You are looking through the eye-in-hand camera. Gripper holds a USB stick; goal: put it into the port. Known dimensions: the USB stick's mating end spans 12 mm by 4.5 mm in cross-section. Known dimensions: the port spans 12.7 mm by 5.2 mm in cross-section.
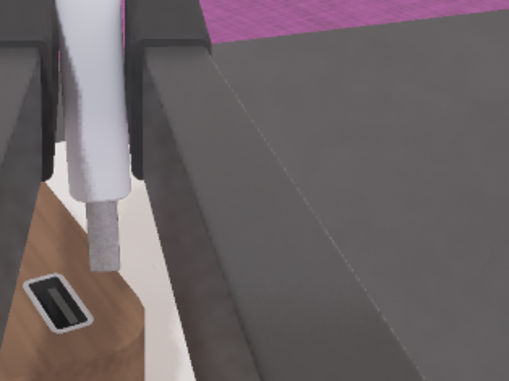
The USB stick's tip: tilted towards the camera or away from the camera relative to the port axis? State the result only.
Away
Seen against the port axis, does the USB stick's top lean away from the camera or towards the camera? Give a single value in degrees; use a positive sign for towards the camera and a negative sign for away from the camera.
2
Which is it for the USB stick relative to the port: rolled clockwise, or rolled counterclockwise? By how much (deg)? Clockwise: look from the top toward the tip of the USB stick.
Clockwise, 24 degrees
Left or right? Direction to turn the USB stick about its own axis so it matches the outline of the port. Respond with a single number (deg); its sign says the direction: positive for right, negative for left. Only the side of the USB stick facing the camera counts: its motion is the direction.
24
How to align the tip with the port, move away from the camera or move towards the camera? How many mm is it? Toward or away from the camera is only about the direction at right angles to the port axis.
Away, 3.1 mm
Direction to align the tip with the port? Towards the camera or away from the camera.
Away
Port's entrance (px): (57, 302)
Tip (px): (104, 247)
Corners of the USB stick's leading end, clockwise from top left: (89, 225), (118, 223), (120, 271), (89, 273)
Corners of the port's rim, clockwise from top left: (27, 284), (57, 276), (89, 321), (57, 330)
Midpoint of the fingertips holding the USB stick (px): (91, 33)
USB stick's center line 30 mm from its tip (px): (92, 65)
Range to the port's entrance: 18.0 cm
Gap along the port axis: 11.3 mm
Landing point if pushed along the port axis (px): (105, 314)
